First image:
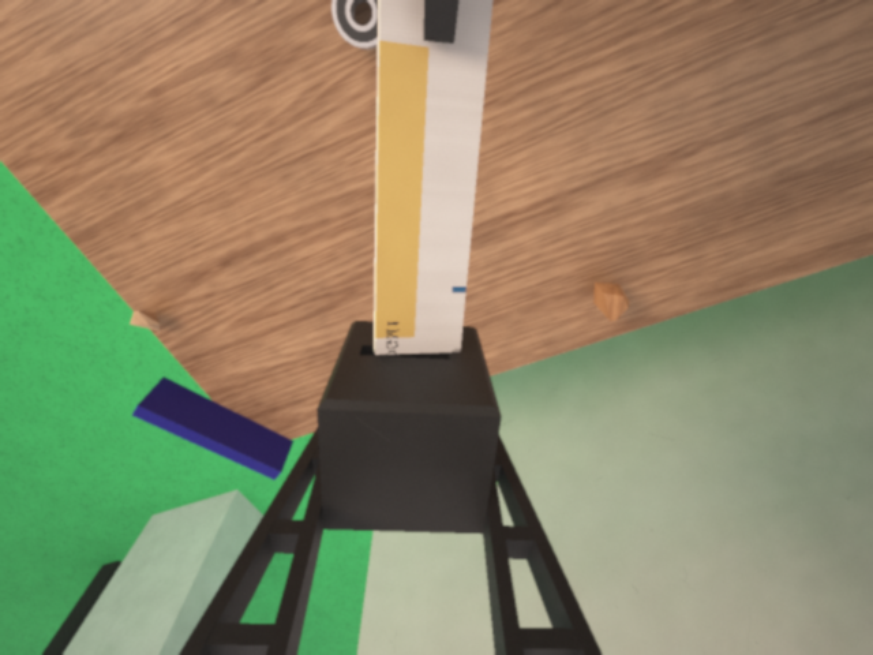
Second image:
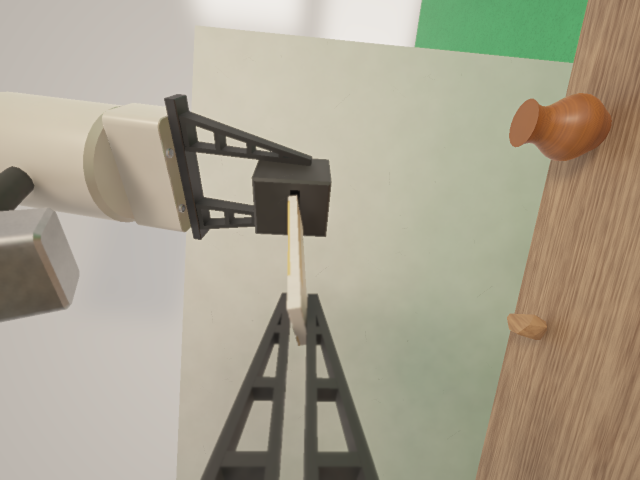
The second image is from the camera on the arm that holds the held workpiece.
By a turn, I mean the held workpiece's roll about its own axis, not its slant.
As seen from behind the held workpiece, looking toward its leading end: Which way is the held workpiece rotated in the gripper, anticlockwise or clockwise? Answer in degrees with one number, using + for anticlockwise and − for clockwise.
11

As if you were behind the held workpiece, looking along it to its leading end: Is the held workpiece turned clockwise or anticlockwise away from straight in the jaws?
anticlockwise

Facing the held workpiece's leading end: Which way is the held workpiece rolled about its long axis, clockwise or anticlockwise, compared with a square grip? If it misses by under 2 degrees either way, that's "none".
clockwise

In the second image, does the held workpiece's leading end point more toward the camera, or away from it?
away

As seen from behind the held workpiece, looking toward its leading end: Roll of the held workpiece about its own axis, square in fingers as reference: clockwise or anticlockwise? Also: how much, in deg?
anticlockwise, 11 degrees
